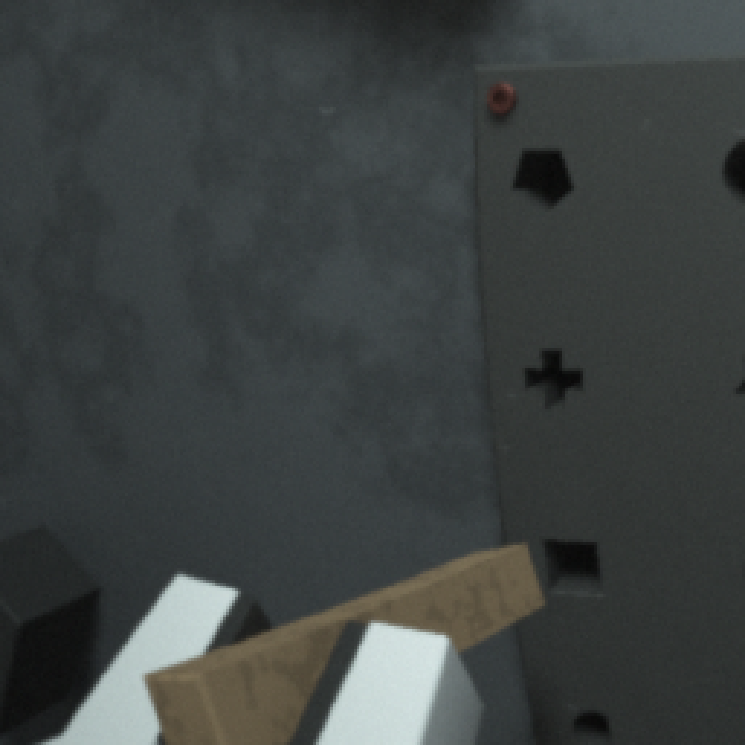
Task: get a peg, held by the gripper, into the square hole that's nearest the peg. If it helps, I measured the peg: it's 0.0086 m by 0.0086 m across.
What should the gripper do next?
Tilt the peg's rear end 7° to the right and 6° toward the bottom of the picture, pivoting on its tip. Turn it 16° clockwise, as seen from its rear end. Move the peg 8 mm toward the bottom of the picture. Then slide it straight in.
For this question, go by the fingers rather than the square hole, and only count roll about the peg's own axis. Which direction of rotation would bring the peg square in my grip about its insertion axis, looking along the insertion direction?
Clockwise
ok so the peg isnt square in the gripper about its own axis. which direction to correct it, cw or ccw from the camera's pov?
cw
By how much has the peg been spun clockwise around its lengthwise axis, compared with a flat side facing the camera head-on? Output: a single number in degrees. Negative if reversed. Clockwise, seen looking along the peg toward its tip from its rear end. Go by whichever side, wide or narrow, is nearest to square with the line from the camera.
13
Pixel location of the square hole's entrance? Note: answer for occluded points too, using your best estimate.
(572, 568)
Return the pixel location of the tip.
(510, 577)
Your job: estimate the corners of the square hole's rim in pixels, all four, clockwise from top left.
(542, 540), (596, 543), (602, 595), (549, 591)
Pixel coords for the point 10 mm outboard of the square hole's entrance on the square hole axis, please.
(552, 591)
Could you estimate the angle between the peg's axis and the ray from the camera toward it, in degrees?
33°
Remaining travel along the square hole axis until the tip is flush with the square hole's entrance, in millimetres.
24 mm
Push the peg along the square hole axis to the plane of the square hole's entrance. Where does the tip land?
(566, 522)
